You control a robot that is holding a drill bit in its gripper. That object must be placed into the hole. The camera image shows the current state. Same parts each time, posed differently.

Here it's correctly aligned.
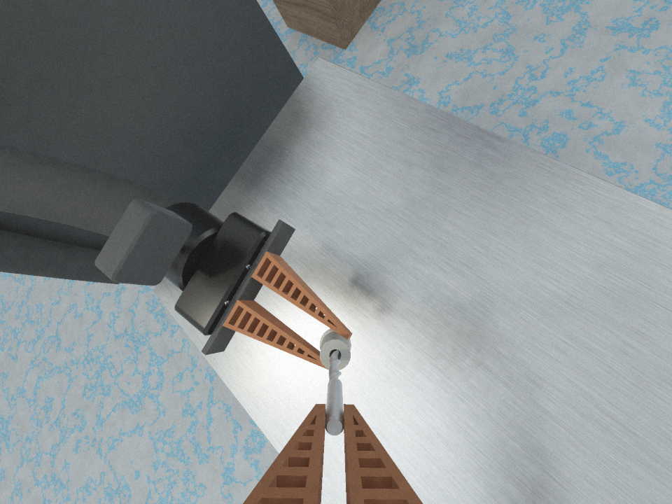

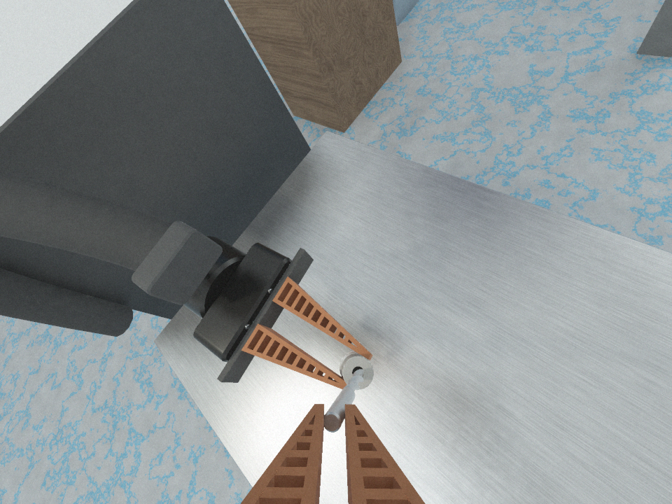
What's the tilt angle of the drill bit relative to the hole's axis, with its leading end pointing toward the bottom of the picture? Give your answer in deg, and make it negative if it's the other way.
-4
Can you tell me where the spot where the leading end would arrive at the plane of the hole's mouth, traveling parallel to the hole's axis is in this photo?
(359, 373)
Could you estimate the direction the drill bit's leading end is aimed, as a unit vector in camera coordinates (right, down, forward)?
[0.21, 0.19, 0.96]

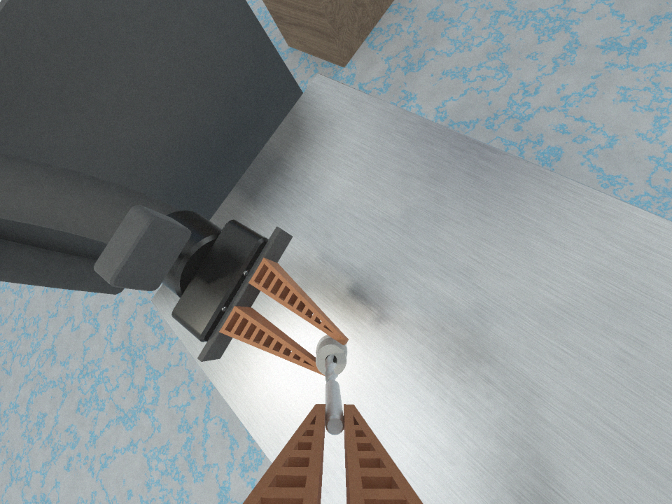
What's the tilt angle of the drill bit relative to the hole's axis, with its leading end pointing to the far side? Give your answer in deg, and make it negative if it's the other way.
-1
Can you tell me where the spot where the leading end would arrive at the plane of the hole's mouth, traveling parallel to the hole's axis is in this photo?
(330, 358)
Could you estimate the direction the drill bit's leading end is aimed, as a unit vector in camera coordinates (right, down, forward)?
[-0.04, 0.07, 1.00]

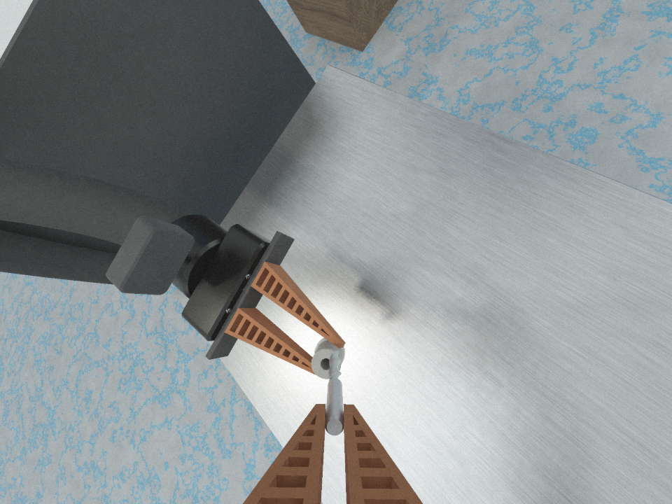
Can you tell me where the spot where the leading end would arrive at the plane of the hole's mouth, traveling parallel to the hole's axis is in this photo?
(336, 352)
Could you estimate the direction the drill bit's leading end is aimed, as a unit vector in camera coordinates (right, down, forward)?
[0.00, 0.04, 1.00]

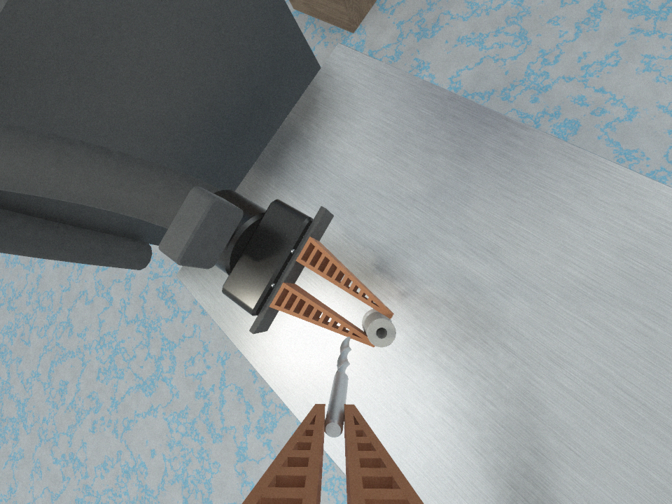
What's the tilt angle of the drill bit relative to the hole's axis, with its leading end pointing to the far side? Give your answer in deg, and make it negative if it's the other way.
-3
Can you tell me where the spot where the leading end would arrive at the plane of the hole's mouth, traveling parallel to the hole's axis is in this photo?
(346, 334)
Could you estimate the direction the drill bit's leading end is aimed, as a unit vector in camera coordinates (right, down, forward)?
[0.10, -0.09, 0.99]

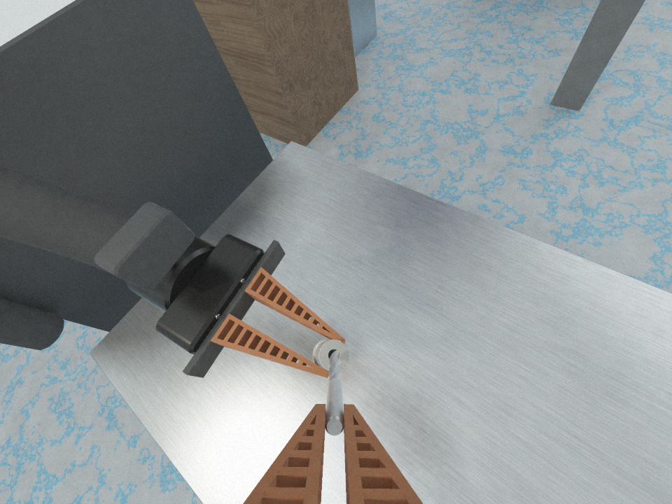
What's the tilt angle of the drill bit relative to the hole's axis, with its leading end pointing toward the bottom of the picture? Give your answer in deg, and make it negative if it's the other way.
-17
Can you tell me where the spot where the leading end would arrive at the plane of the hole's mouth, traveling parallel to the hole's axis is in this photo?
(333, 355)
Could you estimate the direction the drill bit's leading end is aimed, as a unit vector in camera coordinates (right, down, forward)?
[0.00, 0.04, 1.00]
